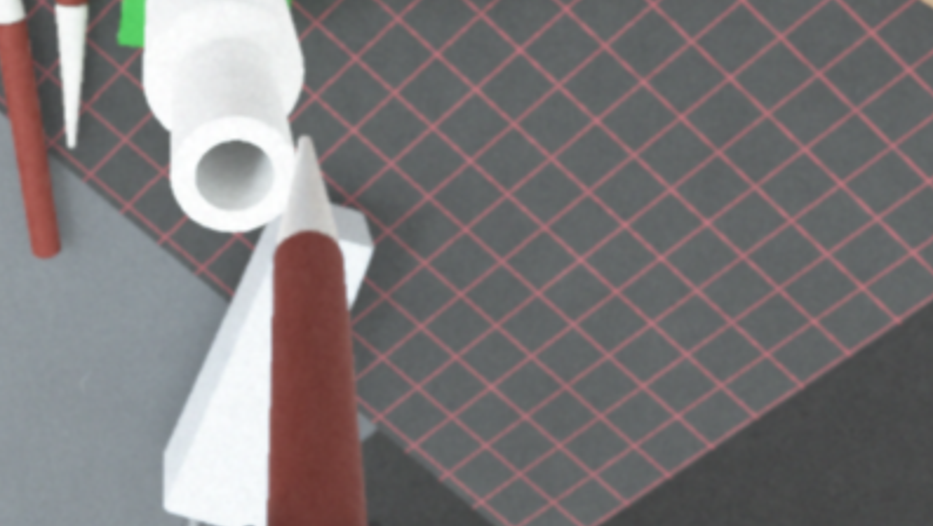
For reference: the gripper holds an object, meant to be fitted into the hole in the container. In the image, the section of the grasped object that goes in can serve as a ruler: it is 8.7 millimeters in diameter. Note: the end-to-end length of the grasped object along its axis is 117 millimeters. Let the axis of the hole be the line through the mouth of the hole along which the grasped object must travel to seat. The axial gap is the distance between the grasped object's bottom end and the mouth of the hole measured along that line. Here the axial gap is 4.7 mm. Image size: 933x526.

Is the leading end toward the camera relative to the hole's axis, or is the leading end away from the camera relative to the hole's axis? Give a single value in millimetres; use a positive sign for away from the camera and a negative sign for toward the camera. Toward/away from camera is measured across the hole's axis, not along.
-5.8
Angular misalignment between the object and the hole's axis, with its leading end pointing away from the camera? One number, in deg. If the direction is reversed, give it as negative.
1
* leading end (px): (305, 140)
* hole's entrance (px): (234, 176)
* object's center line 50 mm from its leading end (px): (309, 285)
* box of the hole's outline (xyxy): [193, 138, 275, 212]
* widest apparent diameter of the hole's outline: 82 px
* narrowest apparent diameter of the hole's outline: 73 px
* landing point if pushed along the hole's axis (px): (302, 130)
